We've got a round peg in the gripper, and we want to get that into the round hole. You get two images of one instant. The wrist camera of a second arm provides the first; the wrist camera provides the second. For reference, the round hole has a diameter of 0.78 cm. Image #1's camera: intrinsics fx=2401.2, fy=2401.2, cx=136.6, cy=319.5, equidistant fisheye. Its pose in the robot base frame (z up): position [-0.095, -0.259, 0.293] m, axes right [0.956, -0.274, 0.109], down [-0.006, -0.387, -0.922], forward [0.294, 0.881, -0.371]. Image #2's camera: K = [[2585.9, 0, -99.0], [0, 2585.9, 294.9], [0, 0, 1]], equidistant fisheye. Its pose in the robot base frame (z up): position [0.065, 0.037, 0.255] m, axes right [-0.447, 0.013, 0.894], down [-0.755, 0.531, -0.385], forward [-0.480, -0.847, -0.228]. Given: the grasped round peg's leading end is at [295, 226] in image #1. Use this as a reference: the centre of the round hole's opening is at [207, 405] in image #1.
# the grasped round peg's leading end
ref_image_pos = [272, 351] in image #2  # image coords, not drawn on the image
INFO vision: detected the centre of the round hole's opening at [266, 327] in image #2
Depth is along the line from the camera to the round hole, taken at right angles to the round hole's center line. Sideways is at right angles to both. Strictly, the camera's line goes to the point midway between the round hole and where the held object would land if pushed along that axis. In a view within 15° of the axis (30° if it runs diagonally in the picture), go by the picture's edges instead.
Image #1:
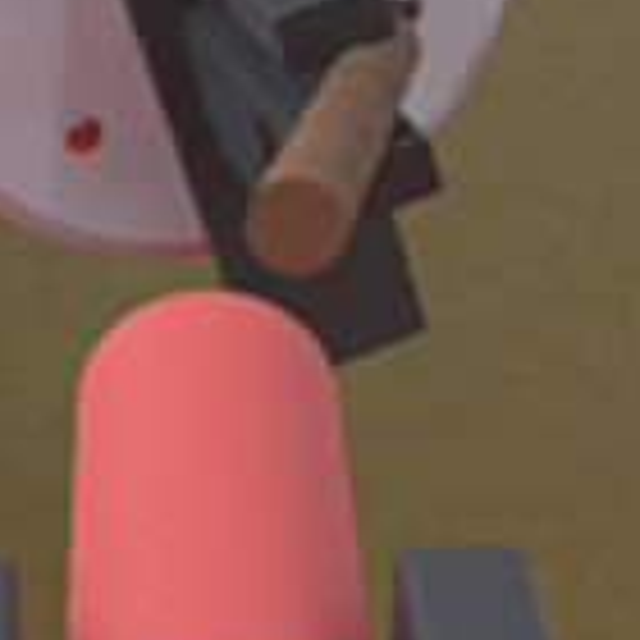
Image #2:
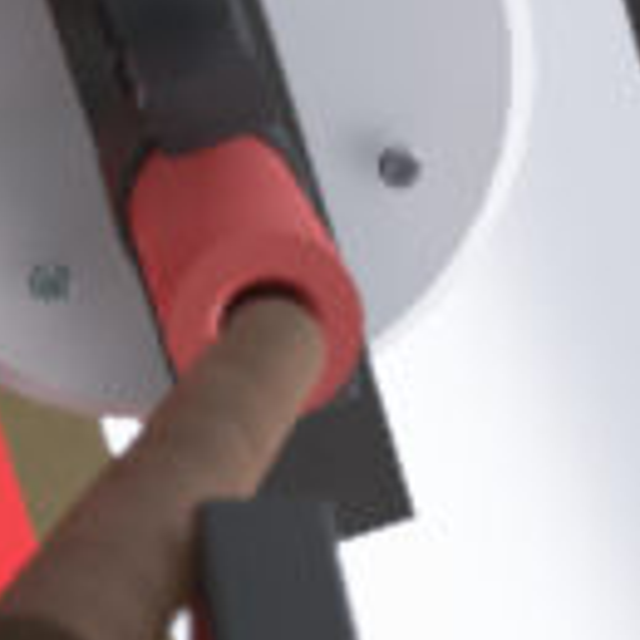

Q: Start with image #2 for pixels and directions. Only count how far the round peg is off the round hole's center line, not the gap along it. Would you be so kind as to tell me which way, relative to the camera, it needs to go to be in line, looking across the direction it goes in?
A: Away from the camera
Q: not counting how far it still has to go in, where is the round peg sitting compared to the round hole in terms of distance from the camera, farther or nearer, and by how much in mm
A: nearer, 7.0 mm
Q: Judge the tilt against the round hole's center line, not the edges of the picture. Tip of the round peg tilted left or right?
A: Right
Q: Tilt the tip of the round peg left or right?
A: Left
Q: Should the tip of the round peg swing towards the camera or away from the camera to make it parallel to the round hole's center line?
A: Towards
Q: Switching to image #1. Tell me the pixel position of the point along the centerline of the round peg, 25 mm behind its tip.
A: [332, 154]
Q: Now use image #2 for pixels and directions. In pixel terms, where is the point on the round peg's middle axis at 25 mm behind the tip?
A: [219, 427]
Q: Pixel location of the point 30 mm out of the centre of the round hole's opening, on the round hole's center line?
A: [321, 450]
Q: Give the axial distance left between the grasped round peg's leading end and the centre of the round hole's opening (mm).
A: 27.3
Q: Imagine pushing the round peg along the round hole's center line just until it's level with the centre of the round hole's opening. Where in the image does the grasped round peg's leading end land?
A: [227, 250]
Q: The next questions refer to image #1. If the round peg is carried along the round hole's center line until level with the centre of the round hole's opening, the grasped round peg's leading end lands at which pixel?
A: [320, 420]
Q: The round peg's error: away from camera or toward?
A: Away from the camera.
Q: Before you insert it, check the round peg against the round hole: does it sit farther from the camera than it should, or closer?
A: Farther
